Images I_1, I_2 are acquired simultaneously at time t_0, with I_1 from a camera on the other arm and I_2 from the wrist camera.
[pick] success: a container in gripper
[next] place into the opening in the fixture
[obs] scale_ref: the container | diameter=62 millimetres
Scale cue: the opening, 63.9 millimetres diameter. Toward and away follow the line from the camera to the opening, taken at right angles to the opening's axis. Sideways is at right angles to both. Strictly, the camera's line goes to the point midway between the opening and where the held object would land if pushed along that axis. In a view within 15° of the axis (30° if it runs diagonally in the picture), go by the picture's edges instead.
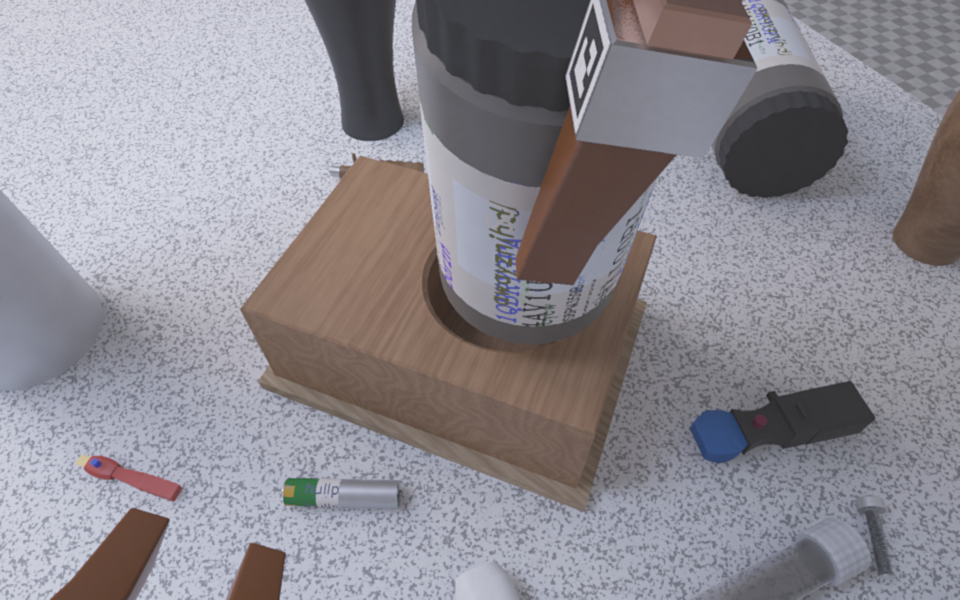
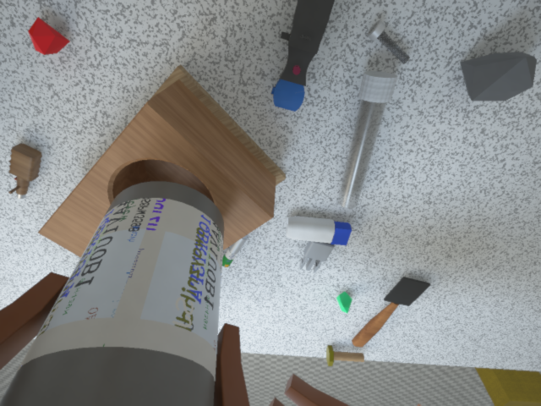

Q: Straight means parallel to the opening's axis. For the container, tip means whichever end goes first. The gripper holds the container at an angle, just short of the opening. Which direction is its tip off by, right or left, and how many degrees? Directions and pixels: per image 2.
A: Left, 8.5 degrees
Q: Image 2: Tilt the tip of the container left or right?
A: Right
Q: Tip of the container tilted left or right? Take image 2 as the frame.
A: Left
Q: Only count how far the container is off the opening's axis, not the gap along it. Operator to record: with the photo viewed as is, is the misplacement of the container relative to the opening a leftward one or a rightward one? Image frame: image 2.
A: Rightward
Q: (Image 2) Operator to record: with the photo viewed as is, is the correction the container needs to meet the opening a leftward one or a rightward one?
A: Leftward
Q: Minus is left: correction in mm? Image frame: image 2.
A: -7.6 mm
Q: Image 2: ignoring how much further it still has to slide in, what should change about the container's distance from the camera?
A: make it farther
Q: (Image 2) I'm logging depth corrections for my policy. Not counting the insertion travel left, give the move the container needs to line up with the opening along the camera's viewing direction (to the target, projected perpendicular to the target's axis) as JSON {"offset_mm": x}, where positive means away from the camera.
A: {"offset_mm": 6.3}
